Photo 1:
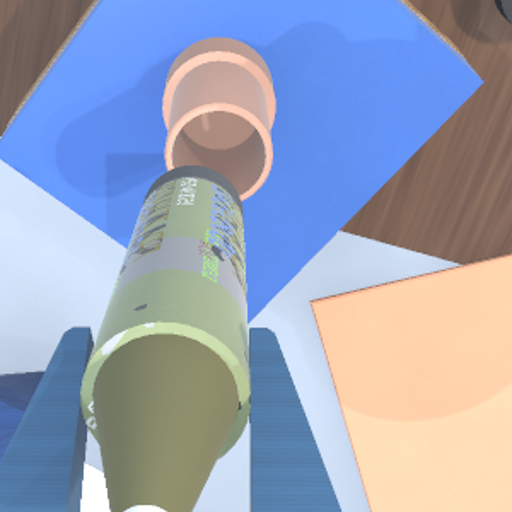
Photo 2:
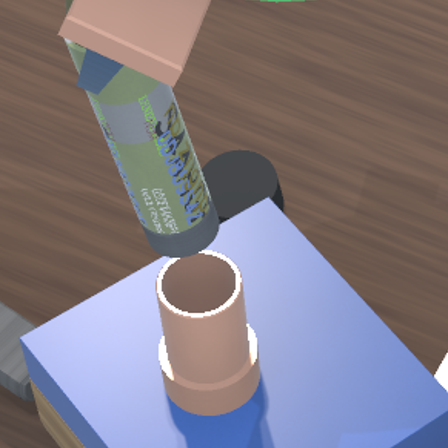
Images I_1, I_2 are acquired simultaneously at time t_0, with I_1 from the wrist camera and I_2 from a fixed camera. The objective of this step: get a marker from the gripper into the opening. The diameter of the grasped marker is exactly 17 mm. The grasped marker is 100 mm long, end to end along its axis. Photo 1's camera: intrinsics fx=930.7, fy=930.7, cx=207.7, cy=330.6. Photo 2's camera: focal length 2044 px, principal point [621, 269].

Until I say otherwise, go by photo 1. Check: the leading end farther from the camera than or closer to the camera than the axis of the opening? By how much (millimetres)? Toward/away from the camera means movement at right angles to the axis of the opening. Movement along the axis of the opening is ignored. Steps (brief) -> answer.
Photo 1: leading end at [192, 213], opening at [218, 156]
Photo 2: leading end at [184, 231], opening at [198, 283]
Let g be the gap along the axis, d the offset away from photo 1's camera, and s the offset to the right in photo 1
s ≈ -4.3 mm
In photo 1 it looks 9.4 mm out along the axis: 0.35 g + 0.93 d + 0.03 s = 9.4
In photo 2 it looks 12.3 mm out along the axis: 0.59 g - 0.35 d + 0.73 s = 12.3
Solving: g = 26.4 mm, d = 0.3 mm
Final answer: Farther, 0.3 mm

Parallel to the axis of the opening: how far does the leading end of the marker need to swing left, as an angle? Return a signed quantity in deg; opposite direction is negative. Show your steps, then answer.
Leading end at [192, 213]
50 mm back along its center line: [176, 325]
If it were straight, that would be at [182, 381]
The difference has a component of 7.0 px left
At about 8.26 px/mm, that's 7.0 / 8.26 = 0.8 mm
Its back end leans asin(0.8 / 50) = 1° that way, so its leading end points right
Final answer: 1

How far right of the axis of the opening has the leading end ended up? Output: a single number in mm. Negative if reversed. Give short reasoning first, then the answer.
Leading end at [192, 213], opening at [218, 156]
Gap along the axis ≈ 26.5 mm
Pushed straight in, it lands at [196, 157]
Its miss has a component of 22.3 px left
Scale that way ≈ 5.18 px/mm
Offset = 22.3 / 5.18 = 4.3 mm
Final answer: -4.3

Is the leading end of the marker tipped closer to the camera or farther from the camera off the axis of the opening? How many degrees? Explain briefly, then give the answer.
If it were straight, the marker would be seen about 24° from end-on
It's seen about 16° from end-on
Its back end leans 24 - 16 = 8° closer to the camera, so its leading end points farther from the camera
Final answer: Farther, 8°

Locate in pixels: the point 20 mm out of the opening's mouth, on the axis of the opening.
[218, 198]

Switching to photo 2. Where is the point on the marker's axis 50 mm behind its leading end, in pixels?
[128, 88]

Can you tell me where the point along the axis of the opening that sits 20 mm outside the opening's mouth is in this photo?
[192, 234]

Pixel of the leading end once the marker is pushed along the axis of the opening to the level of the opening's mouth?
[193, 297]

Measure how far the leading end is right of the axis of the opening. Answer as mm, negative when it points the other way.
-1.7

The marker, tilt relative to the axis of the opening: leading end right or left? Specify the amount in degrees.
Right, 8°
